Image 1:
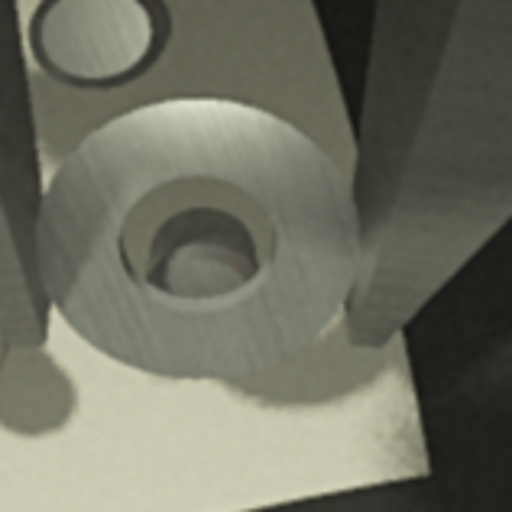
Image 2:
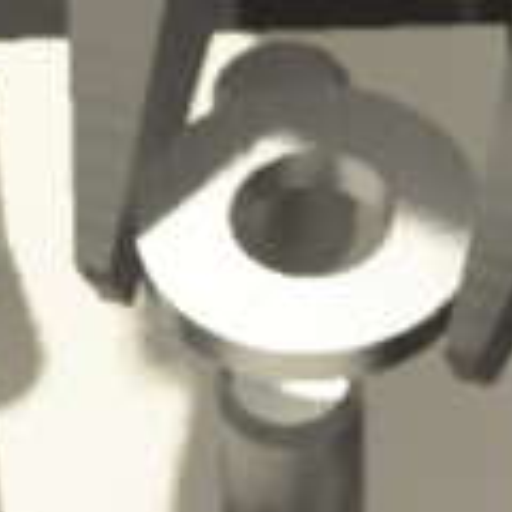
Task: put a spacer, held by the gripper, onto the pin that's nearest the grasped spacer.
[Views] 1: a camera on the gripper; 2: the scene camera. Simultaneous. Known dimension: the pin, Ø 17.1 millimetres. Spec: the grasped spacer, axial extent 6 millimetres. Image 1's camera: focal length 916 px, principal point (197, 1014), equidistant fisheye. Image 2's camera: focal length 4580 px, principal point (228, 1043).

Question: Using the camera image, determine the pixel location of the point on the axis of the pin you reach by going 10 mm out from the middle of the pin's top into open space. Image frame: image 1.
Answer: (204, 323)

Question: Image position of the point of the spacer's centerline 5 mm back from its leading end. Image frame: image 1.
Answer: (197, 243)

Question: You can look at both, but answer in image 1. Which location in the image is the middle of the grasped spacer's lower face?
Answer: (197, 234)

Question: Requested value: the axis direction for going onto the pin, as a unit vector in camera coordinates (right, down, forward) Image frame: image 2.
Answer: [0.04, 0.48, 0.88]

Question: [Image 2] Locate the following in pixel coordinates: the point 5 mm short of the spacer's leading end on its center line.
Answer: (310, 221)

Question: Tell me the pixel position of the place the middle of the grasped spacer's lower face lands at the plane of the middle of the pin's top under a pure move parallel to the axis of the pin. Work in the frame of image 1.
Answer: (197, 222)

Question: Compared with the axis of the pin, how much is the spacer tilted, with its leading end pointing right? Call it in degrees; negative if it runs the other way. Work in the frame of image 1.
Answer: +0.2

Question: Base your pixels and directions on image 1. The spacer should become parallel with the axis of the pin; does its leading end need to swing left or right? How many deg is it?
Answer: 0.2° left

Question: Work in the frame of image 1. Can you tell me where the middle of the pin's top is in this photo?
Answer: (203, 301)

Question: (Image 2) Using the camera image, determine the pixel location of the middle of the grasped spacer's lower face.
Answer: (311, 250)

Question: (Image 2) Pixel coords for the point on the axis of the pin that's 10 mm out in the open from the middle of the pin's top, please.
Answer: (286, 323)

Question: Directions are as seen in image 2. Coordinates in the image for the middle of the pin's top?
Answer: (288, 377)

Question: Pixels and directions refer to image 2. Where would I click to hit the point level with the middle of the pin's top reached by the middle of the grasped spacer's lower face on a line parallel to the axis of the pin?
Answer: (312, 291)

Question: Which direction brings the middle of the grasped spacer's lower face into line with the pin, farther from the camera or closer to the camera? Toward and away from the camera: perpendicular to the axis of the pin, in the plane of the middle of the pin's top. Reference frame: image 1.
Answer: Farther

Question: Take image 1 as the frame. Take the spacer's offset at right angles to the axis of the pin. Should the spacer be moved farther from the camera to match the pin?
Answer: Yes

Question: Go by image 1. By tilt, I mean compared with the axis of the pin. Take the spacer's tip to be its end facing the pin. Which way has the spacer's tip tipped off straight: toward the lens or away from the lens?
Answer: Away from the lens, by 1.9°.

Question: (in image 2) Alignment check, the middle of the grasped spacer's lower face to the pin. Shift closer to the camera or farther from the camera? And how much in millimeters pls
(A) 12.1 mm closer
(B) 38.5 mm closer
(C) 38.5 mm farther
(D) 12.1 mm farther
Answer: A

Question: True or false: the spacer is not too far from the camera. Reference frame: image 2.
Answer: False

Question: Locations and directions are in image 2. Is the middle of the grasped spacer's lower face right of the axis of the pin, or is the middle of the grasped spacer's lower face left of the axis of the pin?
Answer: Right

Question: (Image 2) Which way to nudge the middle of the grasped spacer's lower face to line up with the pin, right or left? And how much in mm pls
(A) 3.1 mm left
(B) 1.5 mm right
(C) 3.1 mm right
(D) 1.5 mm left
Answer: A
